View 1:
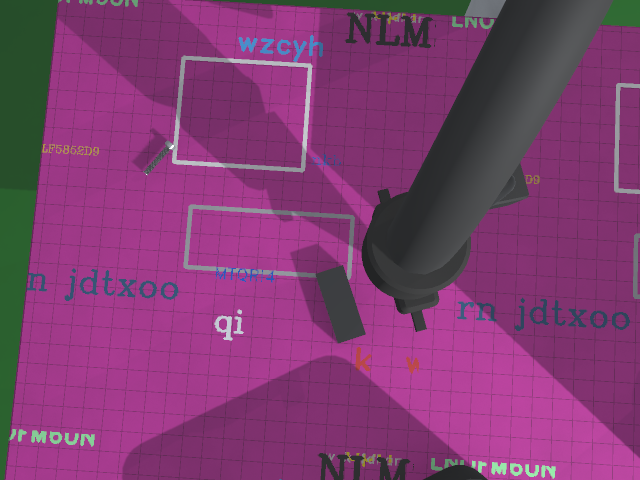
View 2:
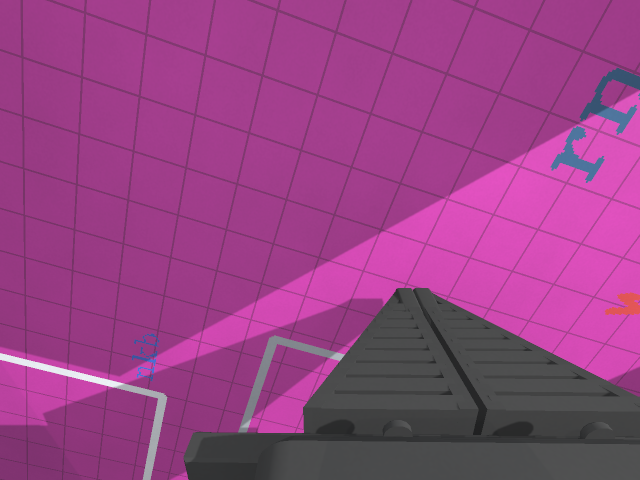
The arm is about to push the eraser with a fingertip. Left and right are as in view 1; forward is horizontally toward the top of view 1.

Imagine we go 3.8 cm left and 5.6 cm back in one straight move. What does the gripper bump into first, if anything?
The eraser
